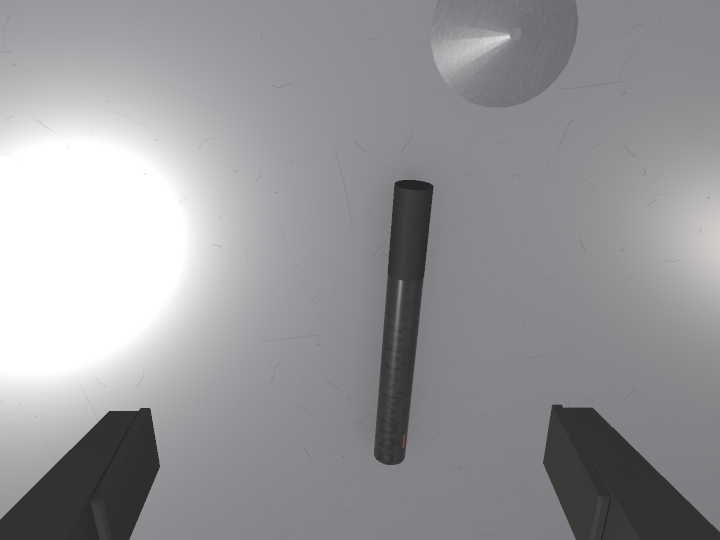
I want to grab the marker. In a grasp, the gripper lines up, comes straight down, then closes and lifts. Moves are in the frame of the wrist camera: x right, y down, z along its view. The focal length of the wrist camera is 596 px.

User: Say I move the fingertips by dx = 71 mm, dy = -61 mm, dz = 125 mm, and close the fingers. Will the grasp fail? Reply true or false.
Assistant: true

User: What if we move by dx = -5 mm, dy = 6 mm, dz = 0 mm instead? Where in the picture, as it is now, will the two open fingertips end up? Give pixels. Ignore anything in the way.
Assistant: (130, 463) and (521, 460)

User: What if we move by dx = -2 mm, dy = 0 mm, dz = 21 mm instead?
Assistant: (175, 414) and (512, 411)

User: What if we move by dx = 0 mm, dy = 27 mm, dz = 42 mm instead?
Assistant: (205, 491) and (501, 488)

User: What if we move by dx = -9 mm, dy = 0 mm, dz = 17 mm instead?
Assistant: (144, 417) and (489, 414)

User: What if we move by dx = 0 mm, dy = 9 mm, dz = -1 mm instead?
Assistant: (153, 483) and (548, 479)

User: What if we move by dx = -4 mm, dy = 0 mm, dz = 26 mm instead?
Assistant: (174, 409) and (500, 406)

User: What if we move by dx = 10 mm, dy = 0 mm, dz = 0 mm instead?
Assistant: (201, 437) and (591, 433)
